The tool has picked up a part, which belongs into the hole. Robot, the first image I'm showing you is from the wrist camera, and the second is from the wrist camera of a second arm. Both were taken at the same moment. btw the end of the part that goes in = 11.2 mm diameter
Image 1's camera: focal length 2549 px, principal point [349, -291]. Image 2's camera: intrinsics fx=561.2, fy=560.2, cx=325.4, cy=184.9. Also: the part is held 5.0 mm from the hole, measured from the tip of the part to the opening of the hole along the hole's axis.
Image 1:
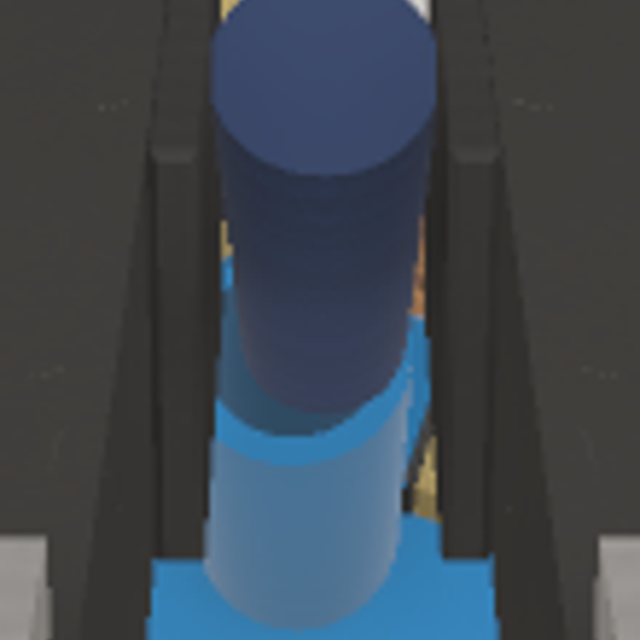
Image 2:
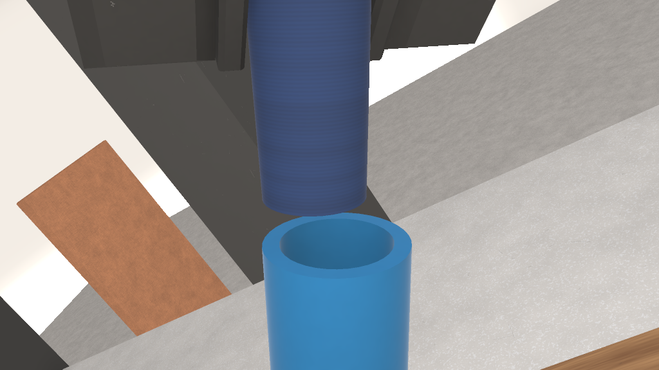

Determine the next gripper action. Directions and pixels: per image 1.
Move the part 2 mm to the left and 1 mm away from the viewer. Then guide it straight in.
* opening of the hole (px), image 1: [293, 347]
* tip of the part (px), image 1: [324, 333]
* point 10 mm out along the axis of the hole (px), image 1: [292, 287]
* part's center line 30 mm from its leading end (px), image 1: [324, 121]
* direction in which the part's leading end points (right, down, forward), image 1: [-0.01, 0.57, 0.82]
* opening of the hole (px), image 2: [336, 241]
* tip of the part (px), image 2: [314, 195]
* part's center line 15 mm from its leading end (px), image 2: [309, 43]
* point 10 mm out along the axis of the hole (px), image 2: [335, 148]
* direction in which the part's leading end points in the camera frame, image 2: [0.02, 0.94, 0.34]
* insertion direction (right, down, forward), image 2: [0.02, 0.94, 0.34]
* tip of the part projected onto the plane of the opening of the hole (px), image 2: [315, 240]
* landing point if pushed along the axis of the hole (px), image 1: [324, 362]
